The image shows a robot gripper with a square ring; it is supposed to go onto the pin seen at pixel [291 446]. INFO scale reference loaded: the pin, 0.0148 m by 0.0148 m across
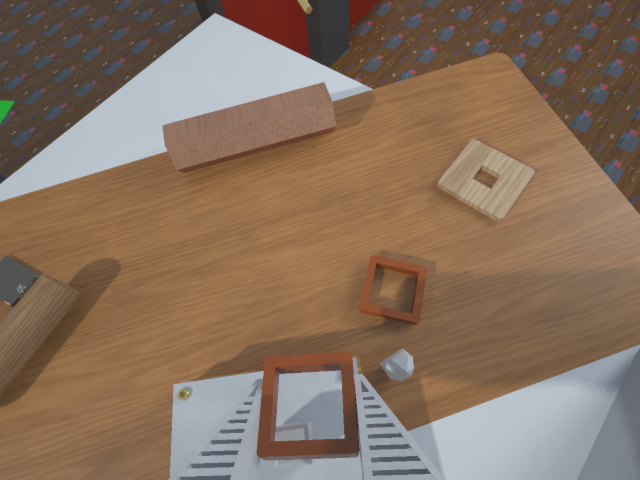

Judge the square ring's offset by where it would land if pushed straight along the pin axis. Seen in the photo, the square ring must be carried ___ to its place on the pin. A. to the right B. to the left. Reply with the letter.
B
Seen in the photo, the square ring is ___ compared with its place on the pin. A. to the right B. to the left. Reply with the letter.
A
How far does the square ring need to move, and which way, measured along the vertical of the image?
14.8 mm toward the bottom
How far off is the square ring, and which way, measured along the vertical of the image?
14.8 mm toward the top
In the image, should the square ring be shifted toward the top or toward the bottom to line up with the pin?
Toward the bottom
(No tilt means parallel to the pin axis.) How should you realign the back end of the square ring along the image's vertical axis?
Tilt it down
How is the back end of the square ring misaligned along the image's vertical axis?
Tilted up
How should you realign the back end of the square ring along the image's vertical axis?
Tilt it down
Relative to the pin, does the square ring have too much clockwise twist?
Yes.
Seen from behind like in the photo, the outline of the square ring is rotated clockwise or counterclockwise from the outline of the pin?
clockwise
